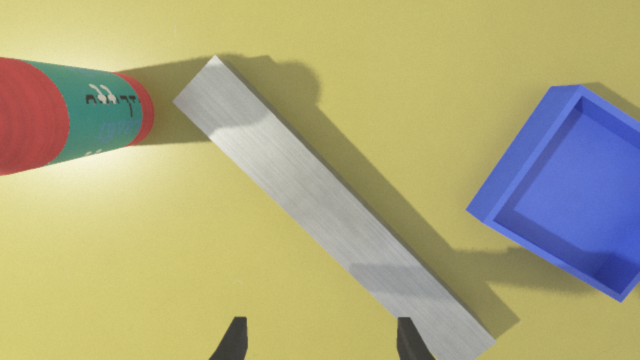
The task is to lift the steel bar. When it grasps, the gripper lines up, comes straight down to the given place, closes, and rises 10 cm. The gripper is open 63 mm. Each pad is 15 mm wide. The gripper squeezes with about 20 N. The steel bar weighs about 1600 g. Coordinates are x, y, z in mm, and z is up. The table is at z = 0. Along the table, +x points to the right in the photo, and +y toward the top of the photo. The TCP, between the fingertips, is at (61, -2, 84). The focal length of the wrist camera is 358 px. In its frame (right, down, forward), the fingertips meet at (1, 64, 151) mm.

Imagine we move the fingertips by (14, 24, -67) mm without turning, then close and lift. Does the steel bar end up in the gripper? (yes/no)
no
